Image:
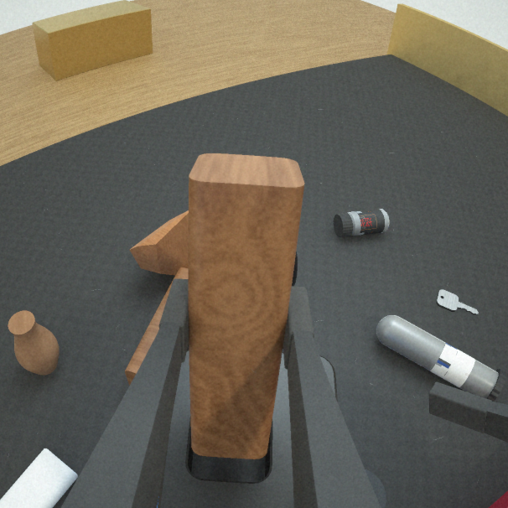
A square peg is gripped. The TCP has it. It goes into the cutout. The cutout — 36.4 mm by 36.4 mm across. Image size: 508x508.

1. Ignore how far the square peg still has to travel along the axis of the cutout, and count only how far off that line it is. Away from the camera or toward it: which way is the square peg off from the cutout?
away

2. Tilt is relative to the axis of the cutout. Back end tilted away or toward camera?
away

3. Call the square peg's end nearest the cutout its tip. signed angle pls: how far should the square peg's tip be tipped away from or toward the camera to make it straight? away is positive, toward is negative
+19°

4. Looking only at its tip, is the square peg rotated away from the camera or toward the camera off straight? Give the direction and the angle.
Toward the camera, 19°
